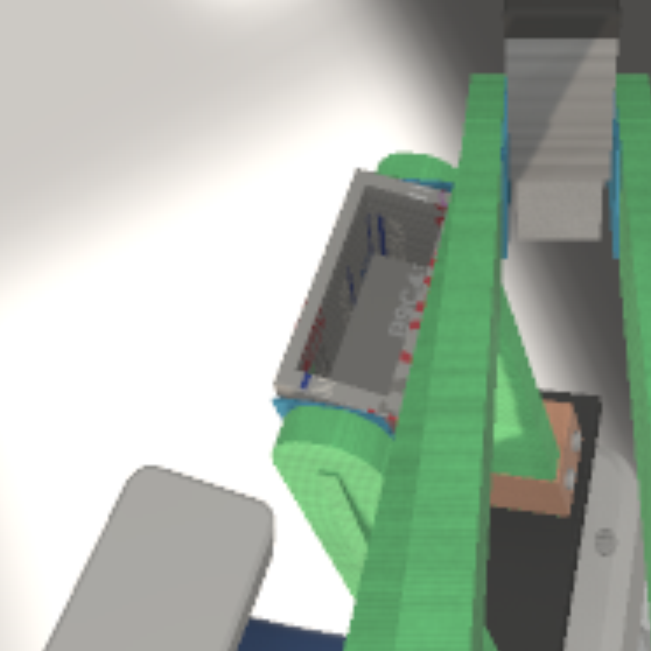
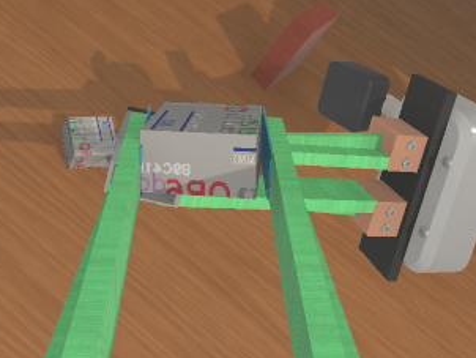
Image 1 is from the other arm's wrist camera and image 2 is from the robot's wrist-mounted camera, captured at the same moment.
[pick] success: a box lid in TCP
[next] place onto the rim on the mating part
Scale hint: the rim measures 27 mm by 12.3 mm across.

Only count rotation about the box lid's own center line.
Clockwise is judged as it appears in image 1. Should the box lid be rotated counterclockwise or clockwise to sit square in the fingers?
Counterclockwise
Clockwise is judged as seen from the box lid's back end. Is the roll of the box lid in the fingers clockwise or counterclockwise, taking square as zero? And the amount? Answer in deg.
Counterclockwise, 2.1 deg
